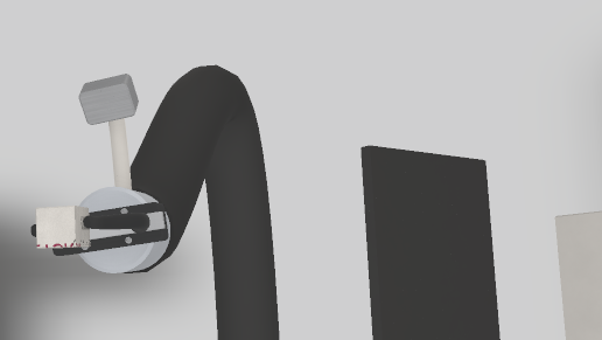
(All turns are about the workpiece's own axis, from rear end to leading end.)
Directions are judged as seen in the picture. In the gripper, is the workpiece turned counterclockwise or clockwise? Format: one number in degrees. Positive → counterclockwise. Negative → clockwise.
-6.0

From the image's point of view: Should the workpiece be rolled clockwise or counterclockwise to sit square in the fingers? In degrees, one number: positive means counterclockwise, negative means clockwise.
+6.0
